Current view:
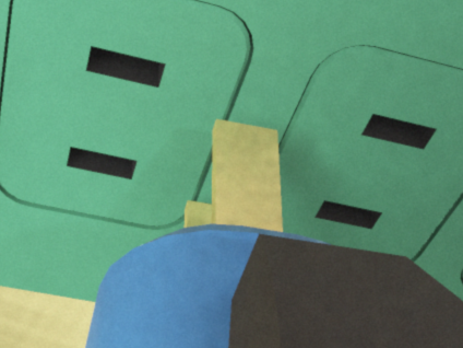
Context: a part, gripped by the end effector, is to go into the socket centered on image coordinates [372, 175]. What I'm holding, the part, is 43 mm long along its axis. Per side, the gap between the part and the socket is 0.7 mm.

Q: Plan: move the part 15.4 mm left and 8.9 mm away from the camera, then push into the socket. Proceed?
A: Not yet. That move goes the wrong way. Tilt the part's back end 4 degrees right and 7 degrees toward the camera, pivoting on its leading end. Twist it 3 degrees clockwise, as seen from its back end. Move the part 15.4 mm right and 8.9 mm away from the camera. Then guide it straight in.
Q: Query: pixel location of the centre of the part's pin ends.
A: [228, 169]
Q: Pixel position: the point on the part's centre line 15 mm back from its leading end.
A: [228, 285]
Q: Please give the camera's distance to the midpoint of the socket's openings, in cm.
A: 9.1 cm
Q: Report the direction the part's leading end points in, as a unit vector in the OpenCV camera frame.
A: [0.04, -0.85, 0.53]
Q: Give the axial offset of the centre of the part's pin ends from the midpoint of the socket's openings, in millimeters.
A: 4.4 mm
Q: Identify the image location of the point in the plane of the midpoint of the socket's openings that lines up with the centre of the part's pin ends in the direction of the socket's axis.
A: [225, 144]
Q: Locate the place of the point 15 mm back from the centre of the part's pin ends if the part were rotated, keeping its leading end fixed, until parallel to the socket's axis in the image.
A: [236, 271]
